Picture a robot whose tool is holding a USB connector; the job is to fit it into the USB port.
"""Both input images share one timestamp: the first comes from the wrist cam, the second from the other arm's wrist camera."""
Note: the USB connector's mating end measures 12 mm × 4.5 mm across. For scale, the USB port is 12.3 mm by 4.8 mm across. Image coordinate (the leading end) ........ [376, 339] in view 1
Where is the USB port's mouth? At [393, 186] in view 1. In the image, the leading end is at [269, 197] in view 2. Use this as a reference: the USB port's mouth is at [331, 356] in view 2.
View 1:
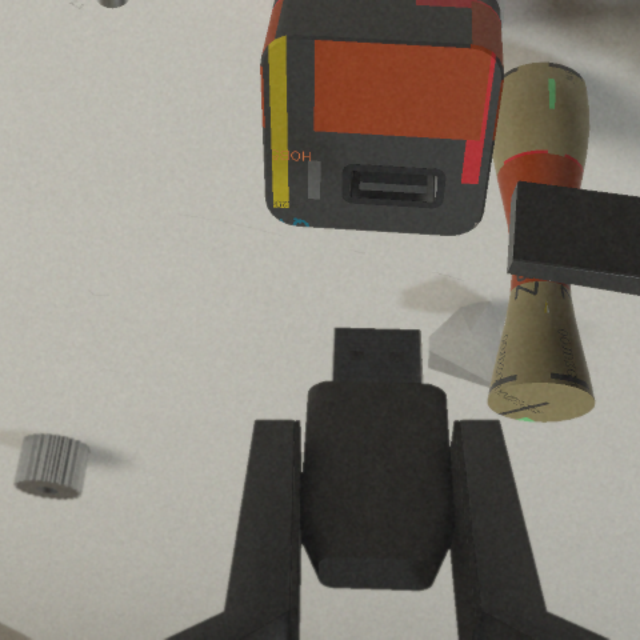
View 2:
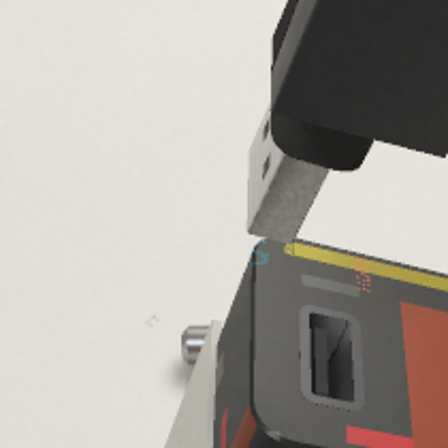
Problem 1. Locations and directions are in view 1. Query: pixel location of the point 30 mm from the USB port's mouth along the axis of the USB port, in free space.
[383, 339]
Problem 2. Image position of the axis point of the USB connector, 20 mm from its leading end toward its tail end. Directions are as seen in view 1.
[376, 450]
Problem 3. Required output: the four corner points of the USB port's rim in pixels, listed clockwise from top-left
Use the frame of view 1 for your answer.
[350, 170], [437, 175], [435, 202], [349, 196]
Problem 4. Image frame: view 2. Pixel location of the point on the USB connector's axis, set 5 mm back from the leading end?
[287, 159]
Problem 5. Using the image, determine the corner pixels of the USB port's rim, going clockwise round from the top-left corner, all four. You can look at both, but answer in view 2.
[309, 312], [350, 321], [354, 403], [311, 394]
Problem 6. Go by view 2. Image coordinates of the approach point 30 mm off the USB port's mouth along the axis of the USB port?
[434, 140]
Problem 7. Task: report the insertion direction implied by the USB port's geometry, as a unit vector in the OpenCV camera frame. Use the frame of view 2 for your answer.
[-0.36, 0.65, 0.68]
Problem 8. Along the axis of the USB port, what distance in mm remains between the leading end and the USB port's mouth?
18.3 mm
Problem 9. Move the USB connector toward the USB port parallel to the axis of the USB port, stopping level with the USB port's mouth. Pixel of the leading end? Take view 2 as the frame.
[219, 327]
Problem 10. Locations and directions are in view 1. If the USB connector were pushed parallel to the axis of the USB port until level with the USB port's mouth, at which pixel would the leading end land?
[382, 251]
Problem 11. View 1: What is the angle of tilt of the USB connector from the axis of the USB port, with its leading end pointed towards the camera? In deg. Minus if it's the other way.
-3
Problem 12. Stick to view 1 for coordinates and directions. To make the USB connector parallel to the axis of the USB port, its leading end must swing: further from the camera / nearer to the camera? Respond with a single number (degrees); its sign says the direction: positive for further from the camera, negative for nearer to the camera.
-3
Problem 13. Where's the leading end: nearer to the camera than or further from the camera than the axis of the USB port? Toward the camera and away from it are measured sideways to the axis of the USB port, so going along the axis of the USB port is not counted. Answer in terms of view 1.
further
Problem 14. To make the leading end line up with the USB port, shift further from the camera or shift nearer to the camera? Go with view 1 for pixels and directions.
nearer
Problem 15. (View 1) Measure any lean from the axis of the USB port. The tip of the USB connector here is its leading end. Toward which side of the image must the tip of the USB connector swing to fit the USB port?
Right
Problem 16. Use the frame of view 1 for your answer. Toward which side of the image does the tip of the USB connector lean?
Left
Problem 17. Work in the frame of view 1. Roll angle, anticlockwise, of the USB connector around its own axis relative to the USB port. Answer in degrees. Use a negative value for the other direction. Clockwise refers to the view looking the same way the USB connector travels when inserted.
1
